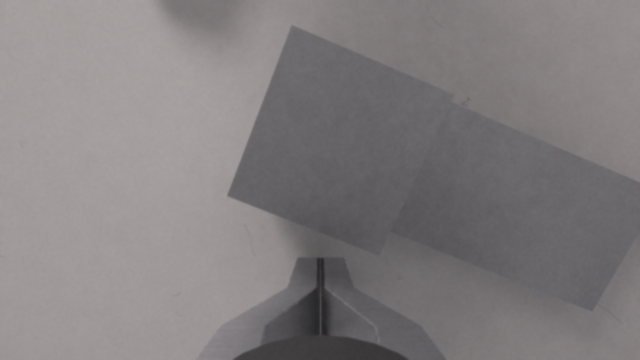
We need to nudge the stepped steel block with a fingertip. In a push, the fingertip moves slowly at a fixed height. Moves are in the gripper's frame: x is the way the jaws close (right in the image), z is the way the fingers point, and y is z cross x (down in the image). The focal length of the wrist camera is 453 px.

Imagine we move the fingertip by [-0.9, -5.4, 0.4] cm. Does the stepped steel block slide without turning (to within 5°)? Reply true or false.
false
